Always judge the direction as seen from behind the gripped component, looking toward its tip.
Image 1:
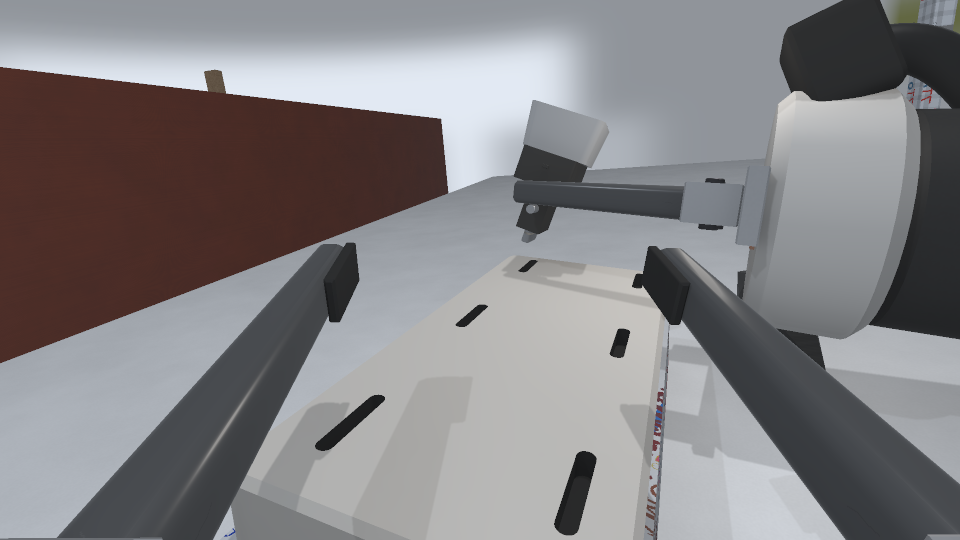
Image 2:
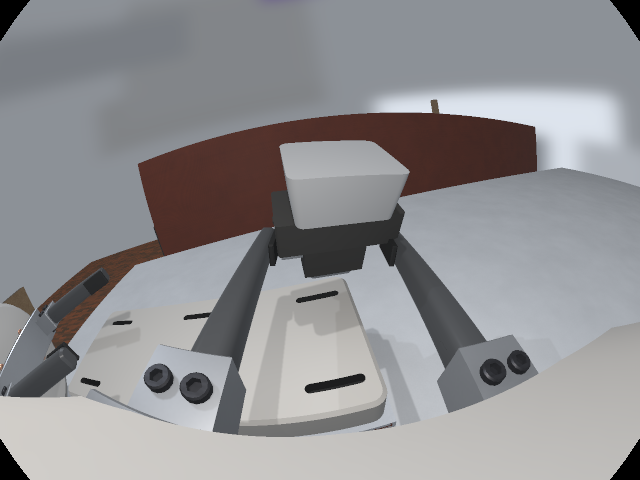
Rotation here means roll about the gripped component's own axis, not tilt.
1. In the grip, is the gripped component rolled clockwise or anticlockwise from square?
Anticlockwise
